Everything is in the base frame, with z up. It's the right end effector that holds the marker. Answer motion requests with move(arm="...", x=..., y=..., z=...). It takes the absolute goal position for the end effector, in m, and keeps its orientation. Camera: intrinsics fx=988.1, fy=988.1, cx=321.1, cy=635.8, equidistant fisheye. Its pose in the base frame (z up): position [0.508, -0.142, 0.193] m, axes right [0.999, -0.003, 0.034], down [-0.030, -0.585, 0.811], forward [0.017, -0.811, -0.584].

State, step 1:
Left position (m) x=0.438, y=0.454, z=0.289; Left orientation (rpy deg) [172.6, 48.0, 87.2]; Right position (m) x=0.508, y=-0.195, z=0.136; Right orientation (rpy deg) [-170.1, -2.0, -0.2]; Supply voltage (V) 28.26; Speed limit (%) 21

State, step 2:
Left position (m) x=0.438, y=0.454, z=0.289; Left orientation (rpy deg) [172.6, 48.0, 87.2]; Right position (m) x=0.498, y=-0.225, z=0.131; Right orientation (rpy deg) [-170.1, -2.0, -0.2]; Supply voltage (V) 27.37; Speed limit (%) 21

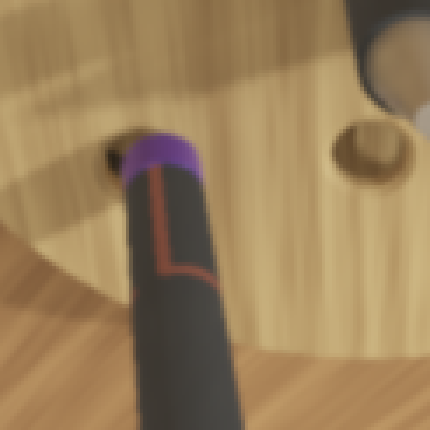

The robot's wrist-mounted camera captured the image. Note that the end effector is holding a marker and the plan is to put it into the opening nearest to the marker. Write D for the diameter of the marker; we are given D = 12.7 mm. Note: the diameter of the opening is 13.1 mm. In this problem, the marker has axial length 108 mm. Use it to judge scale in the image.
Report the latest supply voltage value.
27.37 V
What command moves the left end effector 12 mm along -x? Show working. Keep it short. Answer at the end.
Now at x=0.438, y=0.454, z=0.289
Move by x=-0.012, y=0.000, z=0.000
x: 0.438 - 0.012 = 0.426
y: 0.454 + 0.000 = 0.454
z: 0.289 + 0.000 = 0.289
=> move(arm="left", x=0.426, y=0.454, z=0.289)
